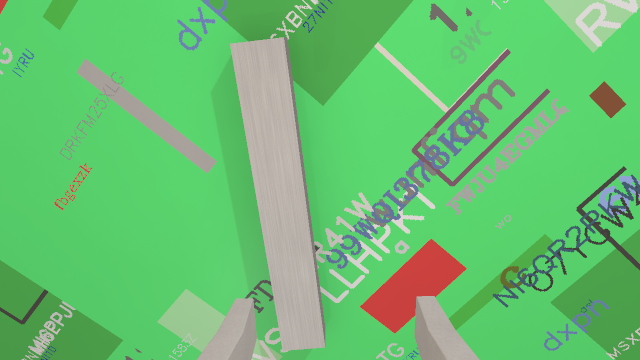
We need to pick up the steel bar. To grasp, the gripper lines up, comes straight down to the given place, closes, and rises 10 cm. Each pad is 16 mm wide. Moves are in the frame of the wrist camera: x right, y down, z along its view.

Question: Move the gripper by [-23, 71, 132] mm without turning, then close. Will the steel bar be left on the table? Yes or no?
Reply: Yes
